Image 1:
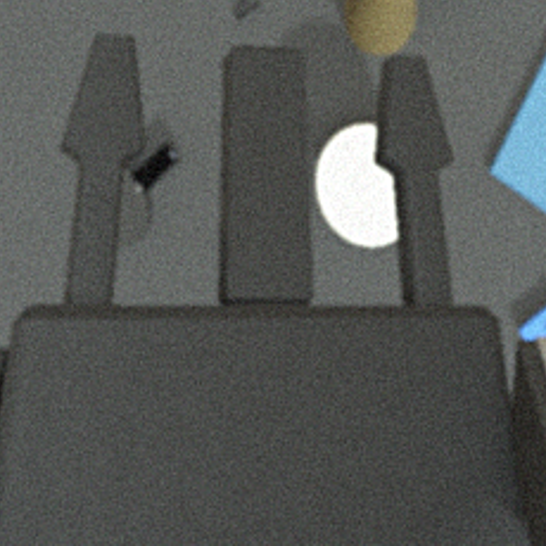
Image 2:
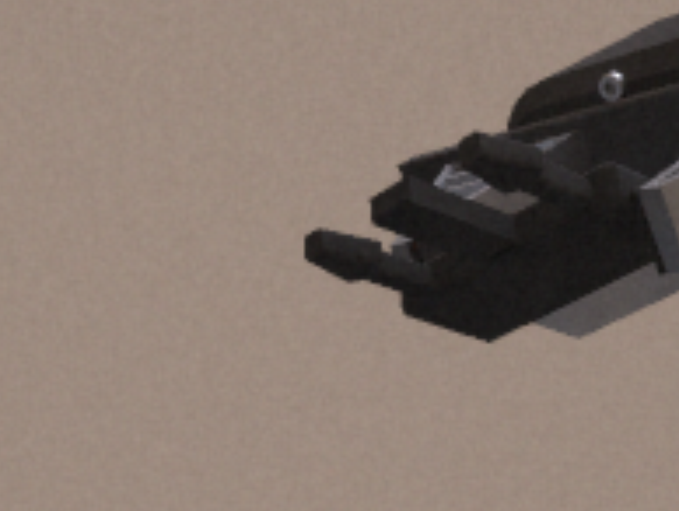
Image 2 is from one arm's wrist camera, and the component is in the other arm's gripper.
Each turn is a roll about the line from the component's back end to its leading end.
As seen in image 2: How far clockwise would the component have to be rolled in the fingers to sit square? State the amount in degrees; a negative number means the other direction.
15
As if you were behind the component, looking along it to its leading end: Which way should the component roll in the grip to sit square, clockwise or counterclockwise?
counterclockwise
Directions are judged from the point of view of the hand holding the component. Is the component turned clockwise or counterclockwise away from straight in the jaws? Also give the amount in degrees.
15° clockwise
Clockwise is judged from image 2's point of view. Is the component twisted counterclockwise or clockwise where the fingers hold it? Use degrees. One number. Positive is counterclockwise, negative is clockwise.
15
